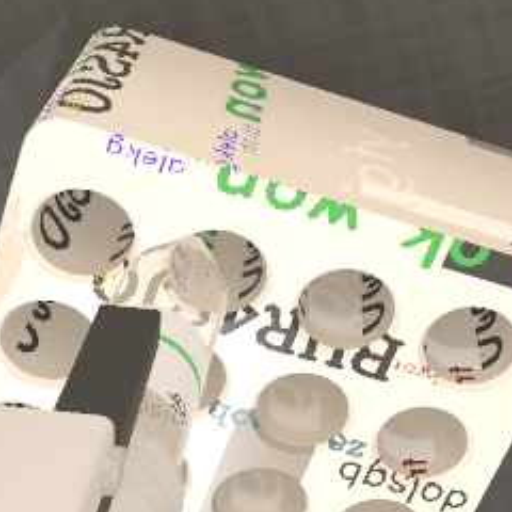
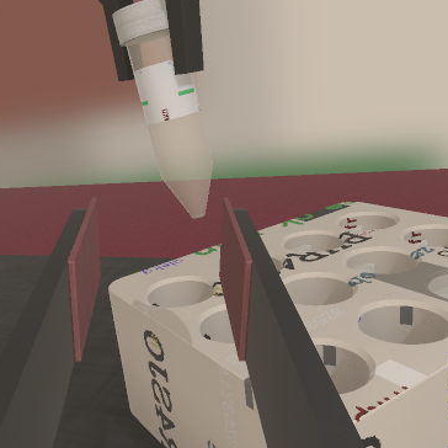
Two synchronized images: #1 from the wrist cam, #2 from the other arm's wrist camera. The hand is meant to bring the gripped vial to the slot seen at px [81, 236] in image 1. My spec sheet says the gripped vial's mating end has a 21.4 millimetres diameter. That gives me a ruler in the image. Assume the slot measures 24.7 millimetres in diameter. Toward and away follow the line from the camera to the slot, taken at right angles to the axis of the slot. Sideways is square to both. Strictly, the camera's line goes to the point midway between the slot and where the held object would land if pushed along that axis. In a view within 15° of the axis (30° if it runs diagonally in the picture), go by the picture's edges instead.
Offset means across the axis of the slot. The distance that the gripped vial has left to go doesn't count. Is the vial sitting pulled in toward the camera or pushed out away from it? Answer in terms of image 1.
Pulled in toward the camera, 20.7 mm.
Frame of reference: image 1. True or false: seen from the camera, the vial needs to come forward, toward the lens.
False
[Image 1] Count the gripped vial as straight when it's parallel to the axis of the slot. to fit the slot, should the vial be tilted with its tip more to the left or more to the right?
left
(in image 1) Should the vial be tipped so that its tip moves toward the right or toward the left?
Its tip should move toward the left.
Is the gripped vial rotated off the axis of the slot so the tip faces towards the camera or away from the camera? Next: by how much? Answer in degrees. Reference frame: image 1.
Away, 7°
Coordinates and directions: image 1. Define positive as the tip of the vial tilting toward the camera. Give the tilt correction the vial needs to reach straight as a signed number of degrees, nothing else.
7
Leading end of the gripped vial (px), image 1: x=192, y=246
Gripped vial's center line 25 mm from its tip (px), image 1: x=167, y=309
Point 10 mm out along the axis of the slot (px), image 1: x=69, y=262
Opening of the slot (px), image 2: x=180, y=290
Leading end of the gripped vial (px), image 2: x=198, y=216
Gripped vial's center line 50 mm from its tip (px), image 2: x=167, y=94
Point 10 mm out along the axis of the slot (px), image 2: x=176, y=265
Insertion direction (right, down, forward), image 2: [0.14, 0.94, 0.32]
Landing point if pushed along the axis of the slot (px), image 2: x=203, y=258
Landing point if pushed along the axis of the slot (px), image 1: x=205, y=198
